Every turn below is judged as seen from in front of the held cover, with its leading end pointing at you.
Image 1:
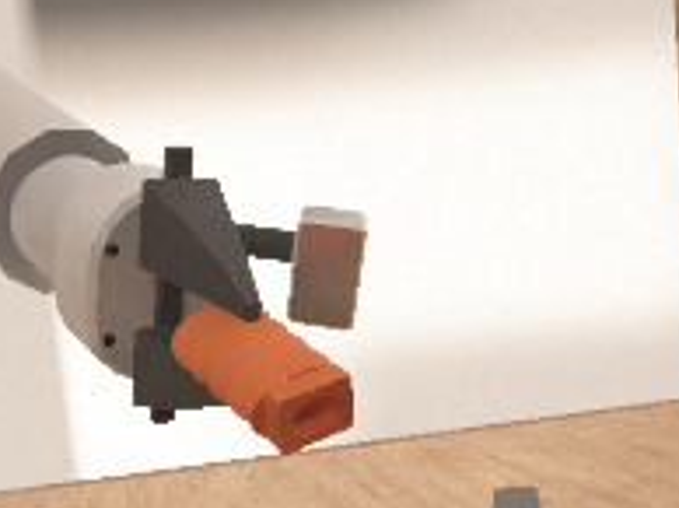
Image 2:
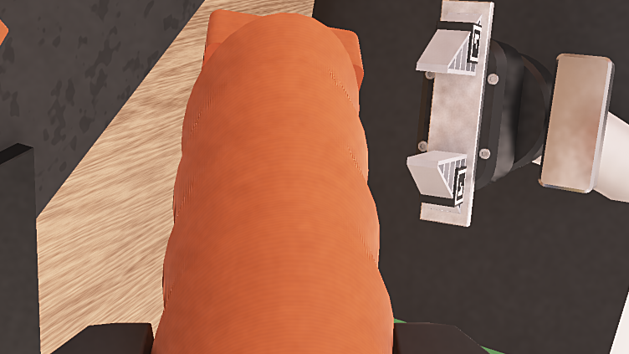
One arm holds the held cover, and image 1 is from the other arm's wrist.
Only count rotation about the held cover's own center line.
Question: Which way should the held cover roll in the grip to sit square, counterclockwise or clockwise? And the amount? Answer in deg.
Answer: Clockwise, 12°
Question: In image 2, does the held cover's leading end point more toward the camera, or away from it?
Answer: Away
